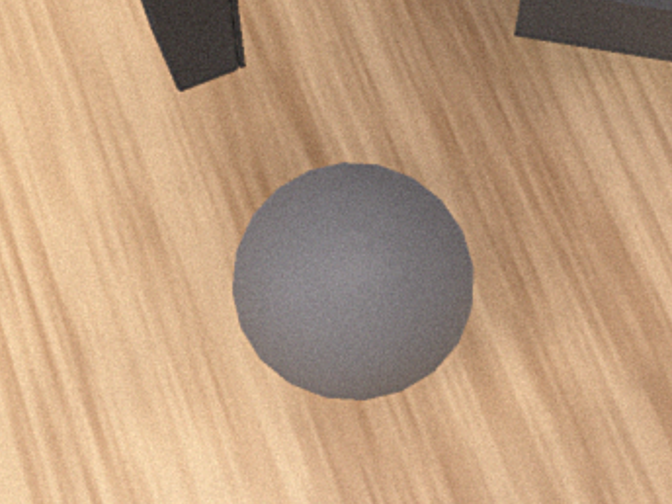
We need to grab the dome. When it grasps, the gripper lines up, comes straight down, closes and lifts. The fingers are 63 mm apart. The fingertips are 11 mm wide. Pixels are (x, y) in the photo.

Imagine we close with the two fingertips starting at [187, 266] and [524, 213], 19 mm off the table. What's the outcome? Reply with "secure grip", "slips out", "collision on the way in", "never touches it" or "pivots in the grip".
slips out
